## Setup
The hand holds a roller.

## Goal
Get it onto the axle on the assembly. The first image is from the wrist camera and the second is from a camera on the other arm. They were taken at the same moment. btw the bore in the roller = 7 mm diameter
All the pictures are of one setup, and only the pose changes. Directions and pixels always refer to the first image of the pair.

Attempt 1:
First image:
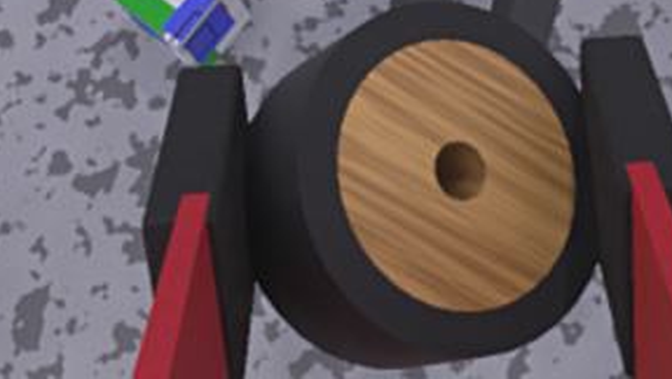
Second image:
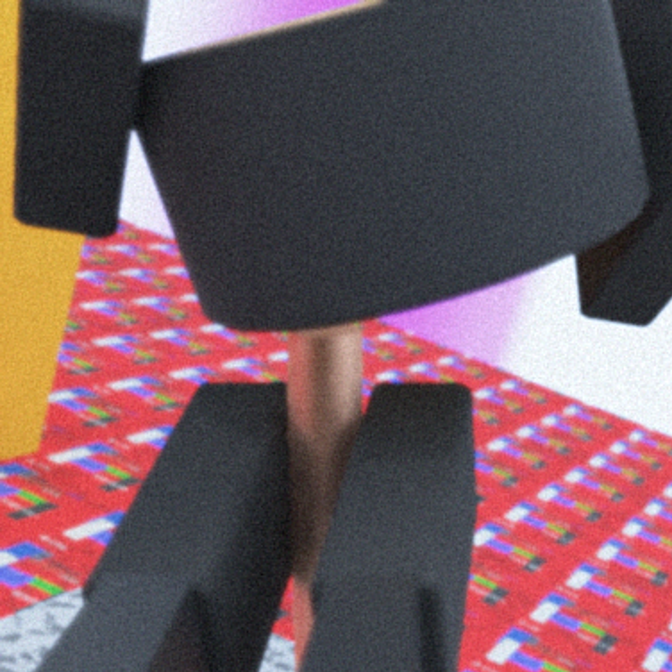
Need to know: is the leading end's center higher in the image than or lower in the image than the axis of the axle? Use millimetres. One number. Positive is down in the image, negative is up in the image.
2.9
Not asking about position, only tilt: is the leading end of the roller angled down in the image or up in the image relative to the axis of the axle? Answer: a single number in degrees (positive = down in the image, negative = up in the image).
2
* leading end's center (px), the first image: x=383, y=200
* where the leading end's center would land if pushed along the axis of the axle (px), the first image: x=376, y=206

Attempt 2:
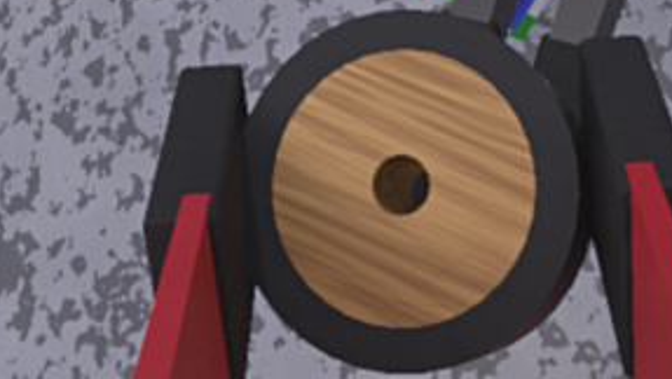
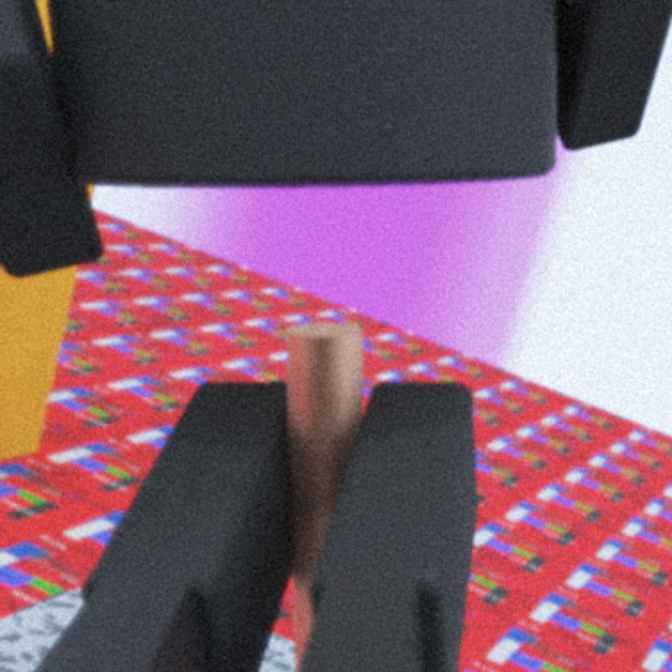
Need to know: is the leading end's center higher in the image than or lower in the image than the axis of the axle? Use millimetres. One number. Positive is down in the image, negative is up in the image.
3.3
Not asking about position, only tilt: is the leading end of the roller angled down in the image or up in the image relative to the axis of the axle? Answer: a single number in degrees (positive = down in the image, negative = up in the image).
-2
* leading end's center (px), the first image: x=437, y=194
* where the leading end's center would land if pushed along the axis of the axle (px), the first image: x=459, y=202

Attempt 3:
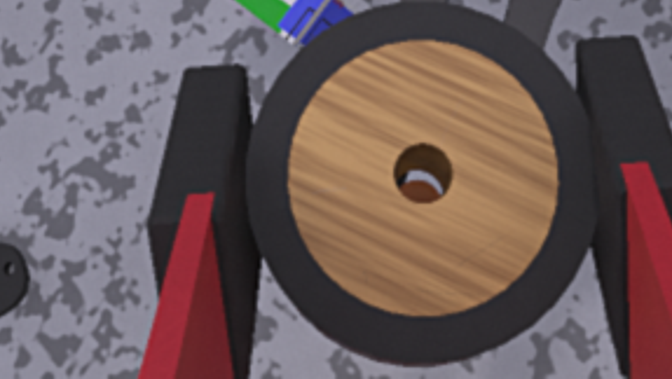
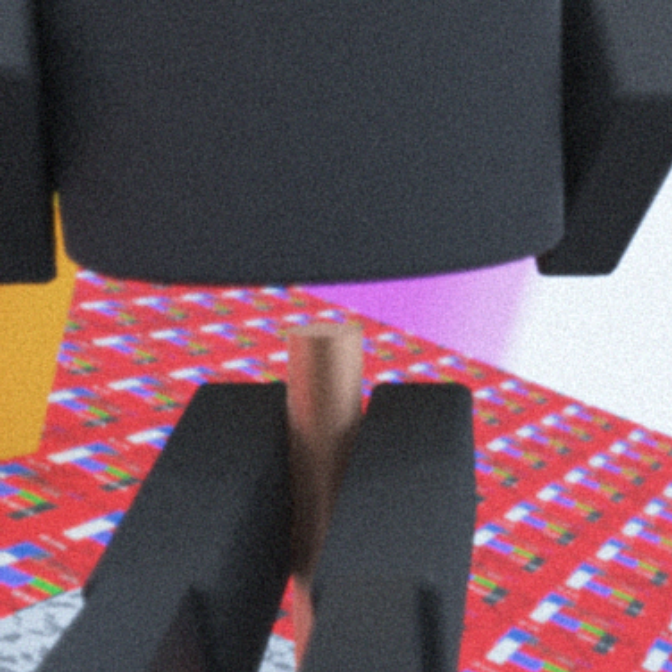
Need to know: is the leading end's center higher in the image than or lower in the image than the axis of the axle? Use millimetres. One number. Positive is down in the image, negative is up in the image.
-0.1
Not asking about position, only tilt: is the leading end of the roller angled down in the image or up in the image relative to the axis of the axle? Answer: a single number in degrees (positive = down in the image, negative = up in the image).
1
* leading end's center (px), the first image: x=416, y=197
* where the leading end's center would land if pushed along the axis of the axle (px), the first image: x=417, y=203
